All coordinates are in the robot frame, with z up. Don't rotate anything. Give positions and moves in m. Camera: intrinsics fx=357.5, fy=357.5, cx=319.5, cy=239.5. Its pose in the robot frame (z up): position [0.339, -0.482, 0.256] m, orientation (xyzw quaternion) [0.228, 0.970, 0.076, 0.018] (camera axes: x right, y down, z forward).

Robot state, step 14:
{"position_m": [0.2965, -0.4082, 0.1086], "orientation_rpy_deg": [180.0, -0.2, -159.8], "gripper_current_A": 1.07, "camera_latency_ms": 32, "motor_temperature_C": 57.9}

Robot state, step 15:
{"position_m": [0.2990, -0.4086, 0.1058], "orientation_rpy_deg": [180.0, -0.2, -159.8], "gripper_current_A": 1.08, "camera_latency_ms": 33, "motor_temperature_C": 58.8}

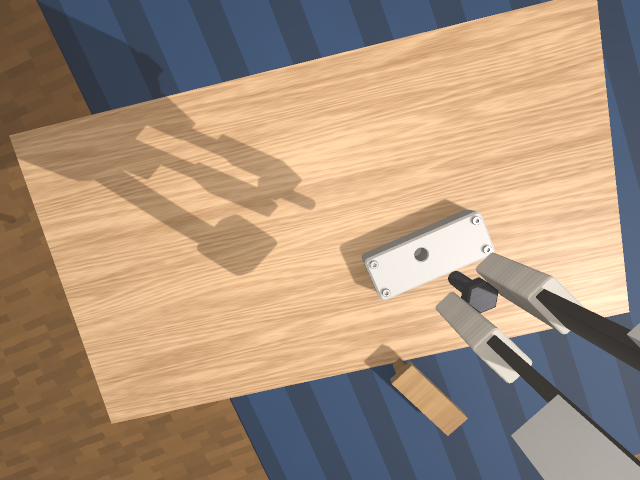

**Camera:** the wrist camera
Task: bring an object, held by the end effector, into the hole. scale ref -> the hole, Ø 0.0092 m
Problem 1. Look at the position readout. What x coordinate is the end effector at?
0.2990 m
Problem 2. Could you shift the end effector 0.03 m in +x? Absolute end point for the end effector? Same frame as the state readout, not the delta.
[0.3290, -0.4086, 0.1058]
